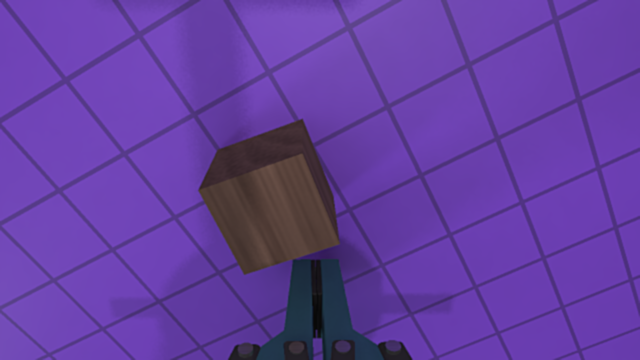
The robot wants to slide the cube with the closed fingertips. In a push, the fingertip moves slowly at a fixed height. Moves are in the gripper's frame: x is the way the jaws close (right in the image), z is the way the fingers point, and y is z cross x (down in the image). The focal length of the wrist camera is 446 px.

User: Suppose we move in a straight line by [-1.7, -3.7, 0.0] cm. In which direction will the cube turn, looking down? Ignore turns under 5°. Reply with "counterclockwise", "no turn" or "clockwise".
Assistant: clockwise
